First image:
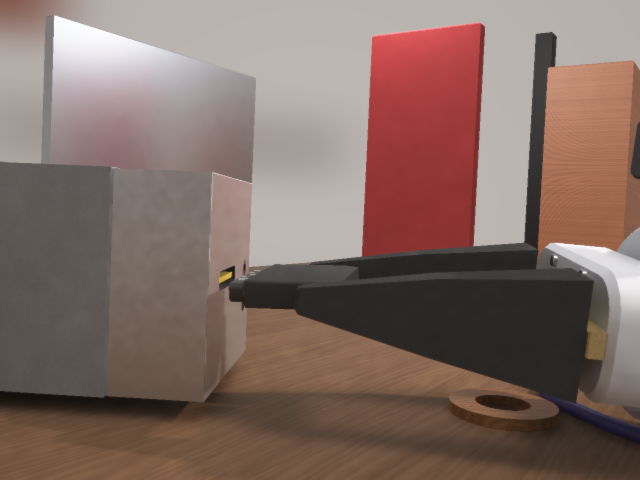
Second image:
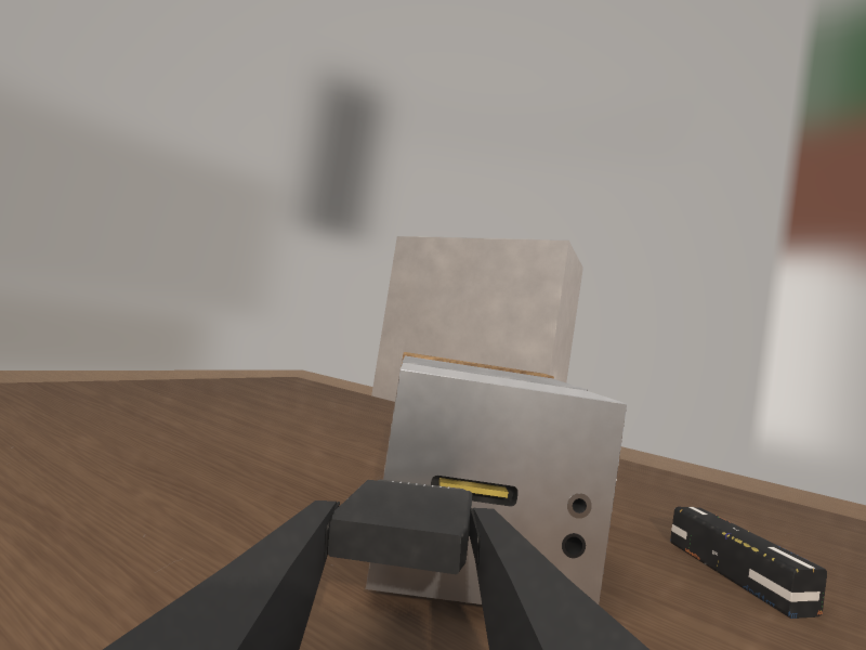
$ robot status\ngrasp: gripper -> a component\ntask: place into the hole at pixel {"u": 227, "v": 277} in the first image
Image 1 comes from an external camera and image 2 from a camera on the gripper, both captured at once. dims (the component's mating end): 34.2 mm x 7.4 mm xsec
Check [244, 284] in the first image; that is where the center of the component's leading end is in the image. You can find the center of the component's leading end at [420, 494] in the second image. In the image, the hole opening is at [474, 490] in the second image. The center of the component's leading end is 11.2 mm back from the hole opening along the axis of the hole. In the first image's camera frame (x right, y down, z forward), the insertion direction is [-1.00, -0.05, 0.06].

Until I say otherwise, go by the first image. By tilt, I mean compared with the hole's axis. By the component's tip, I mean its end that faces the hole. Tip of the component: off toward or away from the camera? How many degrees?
Away, 11°

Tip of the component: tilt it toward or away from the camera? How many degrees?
Toward, 11°

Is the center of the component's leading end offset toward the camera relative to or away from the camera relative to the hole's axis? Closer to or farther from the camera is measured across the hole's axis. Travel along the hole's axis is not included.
Toward

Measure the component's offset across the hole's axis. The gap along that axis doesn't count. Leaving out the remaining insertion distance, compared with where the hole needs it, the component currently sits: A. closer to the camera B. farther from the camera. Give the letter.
A

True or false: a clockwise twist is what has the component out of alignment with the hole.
False

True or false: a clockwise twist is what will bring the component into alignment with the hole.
True

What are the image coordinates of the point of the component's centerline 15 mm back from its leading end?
[281, 285]

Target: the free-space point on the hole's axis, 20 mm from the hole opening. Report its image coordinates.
[273, 279]

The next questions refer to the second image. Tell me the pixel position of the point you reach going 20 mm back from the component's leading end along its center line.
[409, 514]

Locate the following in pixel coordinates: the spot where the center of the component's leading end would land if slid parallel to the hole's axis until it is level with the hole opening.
[420, 482]

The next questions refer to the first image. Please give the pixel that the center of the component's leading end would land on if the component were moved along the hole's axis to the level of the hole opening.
[216, 282]

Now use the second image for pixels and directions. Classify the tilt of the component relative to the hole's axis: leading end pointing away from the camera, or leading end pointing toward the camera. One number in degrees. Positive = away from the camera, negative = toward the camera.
6

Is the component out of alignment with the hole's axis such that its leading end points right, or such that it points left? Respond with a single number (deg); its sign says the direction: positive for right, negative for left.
9
